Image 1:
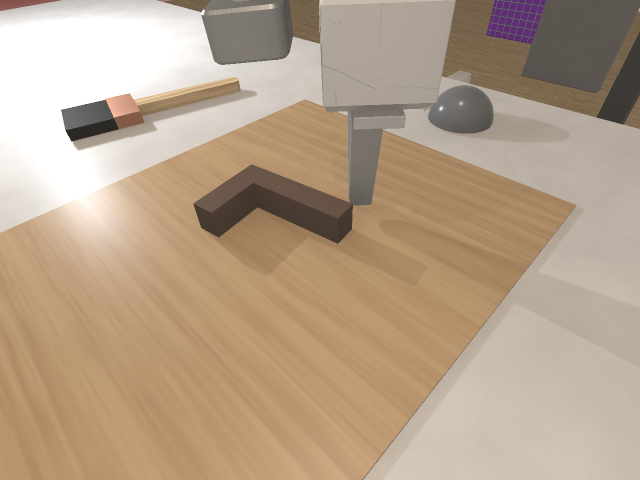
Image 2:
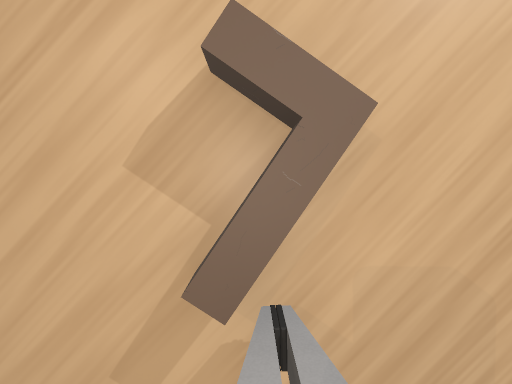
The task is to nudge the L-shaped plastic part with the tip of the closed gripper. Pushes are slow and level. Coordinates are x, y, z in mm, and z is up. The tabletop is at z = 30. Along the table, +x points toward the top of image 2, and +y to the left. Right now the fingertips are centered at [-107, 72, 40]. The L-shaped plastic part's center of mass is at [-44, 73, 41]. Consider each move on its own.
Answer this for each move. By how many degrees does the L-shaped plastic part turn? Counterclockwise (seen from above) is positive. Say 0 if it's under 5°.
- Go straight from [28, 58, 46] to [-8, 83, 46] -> 13
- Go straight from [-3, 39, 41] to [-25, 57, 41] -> 0
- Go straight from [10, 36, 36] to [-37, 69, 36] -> 0
